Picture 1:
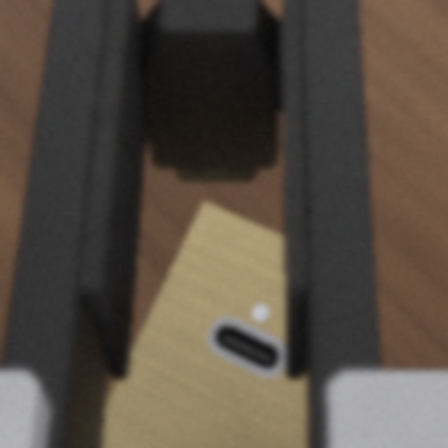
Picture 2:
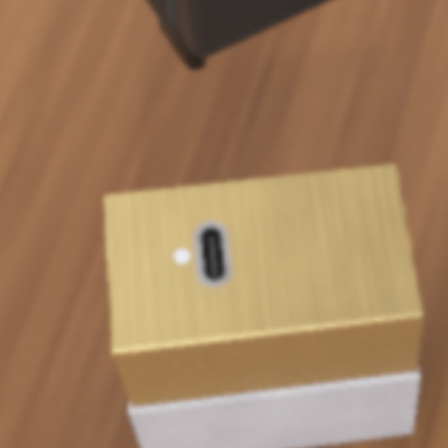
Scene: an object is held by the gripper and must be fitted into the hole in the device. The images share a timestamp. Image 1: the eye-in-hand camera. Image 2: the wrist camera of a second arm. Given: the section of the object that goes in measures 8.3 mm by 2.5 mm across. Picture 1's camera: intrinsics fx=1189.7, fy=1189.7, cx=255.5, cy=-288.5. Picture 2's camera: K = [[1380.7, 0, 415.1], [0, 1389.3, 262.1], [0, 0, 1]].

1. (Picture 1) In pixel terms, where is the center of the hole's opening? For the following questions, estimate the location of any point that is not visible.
(246, 346)

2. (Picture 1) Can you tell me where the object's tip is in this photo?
(217, 171)

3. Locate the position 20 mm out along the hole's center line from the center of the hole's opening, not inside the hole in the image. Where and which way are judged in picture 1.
(243, 289)

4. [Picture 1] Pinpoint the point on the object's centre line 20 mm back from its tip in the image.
(212, 77)

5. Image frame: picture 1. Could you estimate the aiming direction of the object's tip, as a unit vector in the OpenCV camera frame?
[0.00, 0.69, 0.72]

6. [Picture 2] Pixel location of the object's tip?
(182, 44)

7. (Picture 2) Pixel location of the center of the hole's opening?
(212, 253)

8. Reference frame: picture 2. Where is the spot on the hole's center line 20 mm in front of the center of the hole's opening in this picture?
(200, 181)

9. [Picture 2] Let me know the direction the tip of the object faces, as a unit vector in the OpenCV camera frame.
[-0.07, 0.50, 0.86]

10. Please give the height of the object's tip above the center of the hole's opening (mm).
51.4

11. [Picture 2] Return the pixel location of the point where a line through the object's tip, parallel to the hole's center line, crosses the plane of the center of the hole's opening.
(218, 263)

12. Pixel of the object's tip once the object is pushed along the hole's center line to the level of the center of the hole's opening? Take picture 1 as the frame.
(232, 345)

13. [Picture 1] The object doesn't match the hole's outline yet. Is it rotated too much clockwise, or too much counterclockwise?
It's rotated too much counterclockwise.

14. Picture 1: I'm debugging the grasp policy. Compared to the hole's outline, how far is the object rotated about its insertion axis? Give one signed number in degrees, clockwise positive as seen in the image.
-24°

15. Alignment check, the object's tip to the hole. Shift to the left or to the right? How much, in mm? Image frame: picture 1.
1.8 mm right

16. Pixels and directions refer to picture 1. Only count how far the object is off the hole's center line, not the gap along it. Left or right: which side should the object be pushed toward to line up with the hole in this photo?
right

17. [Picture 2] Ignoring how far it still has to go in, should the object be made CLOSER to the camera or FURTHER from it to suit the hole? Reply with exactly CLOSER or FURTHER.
FURTHER

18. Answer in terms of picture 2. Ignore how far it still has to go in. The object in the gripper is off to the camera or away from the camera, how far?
To the camera, 1.8 mm.
